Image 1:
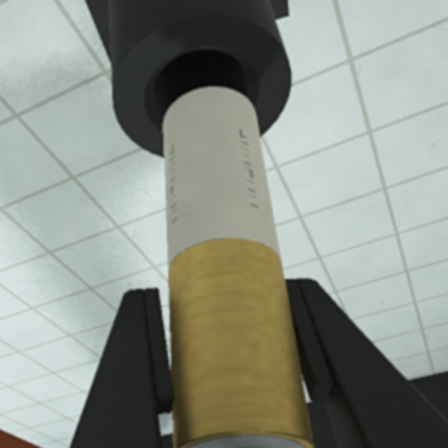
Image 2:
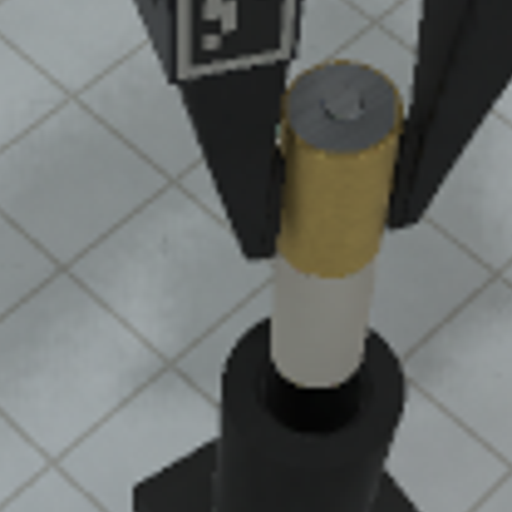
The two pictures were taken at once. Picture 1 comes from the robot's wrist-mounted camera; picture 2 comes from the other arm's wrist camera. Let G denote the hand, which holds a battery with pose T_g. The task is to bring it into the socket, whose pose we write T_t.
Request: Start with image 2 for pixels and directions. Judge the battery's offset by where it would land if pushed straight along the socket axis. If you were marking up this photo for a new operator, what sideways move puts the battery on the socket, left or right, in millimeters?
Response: Right, 1 mm

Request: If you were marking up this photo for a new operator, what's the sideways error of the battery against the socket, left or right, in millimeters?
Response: Left, 1 mm
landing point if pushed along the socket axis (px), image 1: [203, 89]
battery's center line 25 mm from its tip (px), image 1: [219, 221]

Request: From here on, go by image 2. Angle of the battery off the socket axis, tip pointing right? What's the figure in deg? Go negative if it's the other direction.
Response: 2.7

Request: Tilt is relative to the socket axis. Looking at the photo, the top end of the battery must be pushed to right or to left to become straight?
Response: right

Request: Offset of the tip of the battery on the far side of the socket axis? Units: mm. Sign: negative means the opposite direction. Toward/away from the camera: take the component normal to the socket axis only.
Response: 2
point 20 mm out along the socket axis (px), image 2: [324, 329]
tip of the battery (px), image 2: [316, 348]

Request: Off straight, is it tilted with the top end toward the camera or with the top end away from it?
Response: Top toward

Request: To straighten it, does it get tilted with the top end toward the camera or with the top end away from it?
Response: Top away
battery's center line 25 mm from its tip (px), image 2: [324, 271]
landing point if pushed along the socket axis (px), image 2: [311, 378]
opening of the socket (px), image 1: [201, 97]
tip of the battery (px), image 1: [209, 123]
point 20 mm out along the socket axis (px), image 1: [213, 164]
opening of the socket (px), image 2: [313, 386]
